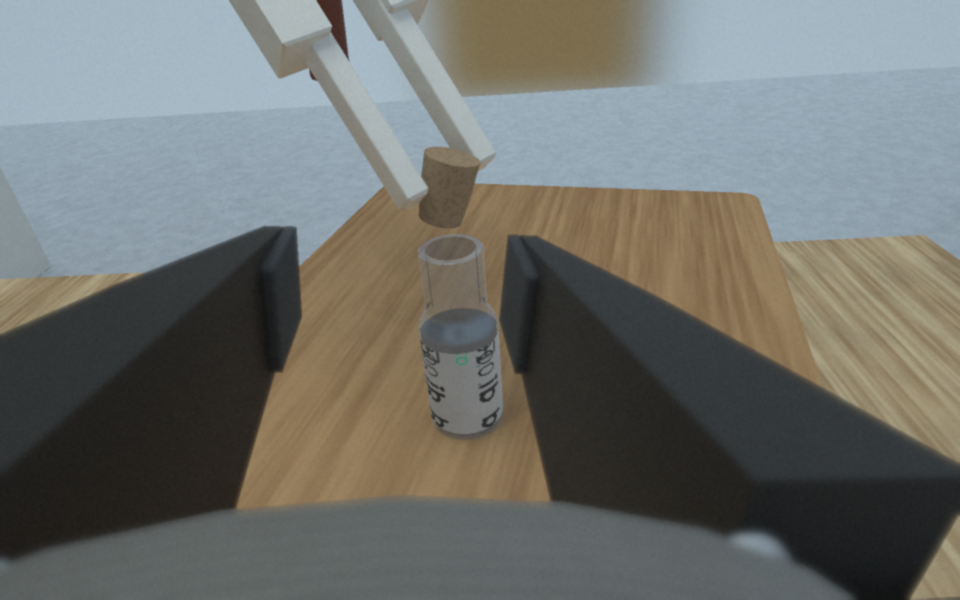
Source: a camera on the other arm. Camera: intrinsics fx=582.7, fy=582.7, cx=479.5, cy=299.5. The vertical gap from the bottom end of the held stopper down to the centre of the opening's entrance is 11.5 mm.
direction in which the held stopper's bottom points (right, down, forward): [-0.21, 0.85, 0.49]
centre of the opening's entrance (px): (450, 248)
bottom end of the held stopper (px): (440, 218)
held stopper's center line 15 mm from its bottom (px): (446, 184)
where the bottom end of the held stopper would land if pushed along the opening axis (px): (443, 244)
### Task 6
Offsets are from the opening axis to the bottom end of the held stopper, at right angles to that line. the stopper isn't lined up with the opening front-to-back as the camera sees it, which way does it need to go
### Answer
forward, toward the camera
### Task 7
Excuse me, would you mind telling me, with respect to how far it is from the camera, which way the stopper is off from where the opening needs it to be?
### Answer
Too far from the camera
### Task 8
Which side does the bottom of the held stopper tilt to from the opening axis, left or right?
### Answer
left
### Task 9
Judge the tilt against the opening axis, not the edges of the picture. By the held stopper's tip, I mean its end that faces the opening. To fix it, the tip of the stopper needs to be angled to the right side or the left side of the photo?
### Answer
It needs to be angled to the right side.
